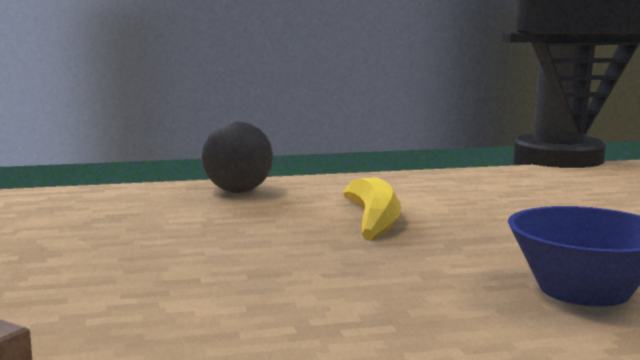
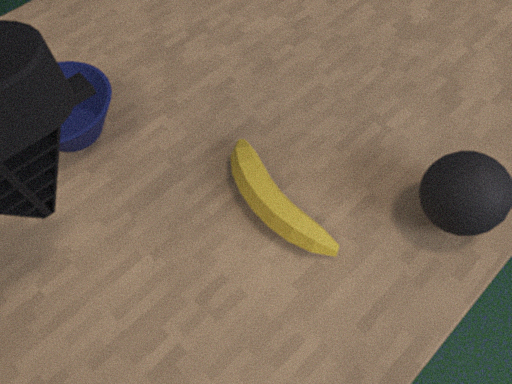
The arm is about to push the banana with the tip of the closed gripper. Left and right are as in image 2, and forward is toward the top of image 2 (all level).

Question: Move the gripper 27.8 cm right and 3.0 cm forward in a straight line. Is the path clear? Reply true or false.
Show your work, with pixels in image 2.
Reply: Path of the gripper's tip: (45, 209) to (504, 160)
Height above the table: 7.0 cm to 7.0 cm
Nothing is in the way.
Answer: true
